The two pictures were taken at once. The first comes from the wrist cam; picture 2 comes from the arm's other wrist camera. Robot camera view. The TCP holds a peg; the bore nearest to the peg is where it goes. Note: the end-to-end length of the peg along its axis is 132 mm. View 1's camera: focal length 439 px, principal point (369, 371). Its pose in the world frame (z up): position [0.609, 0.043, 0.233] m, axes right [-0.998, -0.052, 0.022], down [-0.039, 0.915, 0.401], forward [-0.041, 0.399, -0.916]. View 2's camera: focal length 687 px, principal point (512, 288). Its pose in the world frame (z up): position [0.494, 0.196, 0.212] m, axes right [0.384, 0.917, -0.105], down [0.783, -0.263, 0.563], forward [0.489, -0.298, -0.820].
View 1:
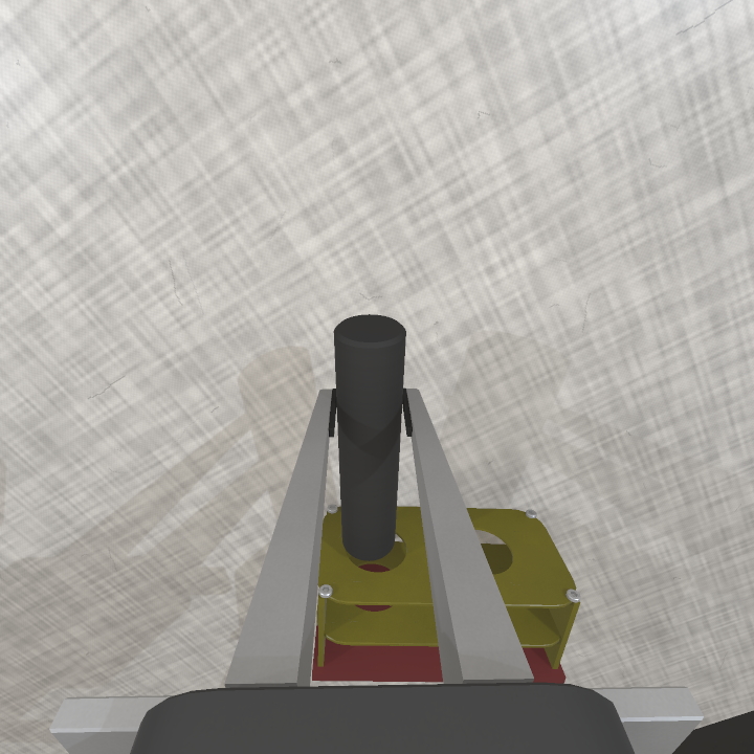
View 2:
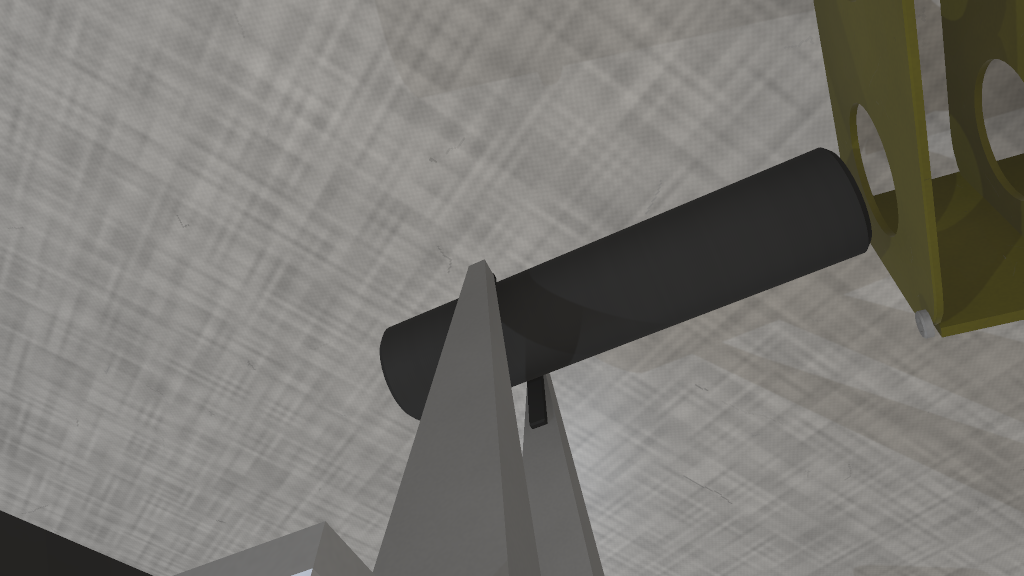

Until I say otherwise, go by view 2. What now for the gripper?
Swing the peg's back end 6 degrees up in the image and 5 degrees away from the camera, pivoting on its tip. Move the peg 5 mm up in the image. Then slide it straight in.
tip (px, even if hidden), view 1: (368, 539)
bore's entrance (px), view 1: (375, 547)
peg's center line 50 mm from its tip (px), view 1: (369, 474)
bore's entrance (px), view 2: (872, 170)
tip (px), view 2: (846, 197)
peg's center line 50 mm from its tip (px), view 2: (663, 271)
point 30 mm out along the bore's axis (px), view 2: (751, 205)
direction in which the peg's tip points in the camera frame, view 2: [0.90, -0.37, -0.21]
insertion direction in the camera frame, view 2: [0.92, -0.26, -0.30]
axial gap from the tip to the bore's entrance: 7 mm
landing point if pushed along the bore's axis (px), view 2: (877, 189)
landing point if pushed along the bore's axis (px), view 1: (367, 549)
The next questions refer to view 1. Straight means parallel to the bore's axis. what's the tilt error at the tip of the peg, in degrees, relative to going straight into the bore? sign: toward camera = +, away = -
-8°
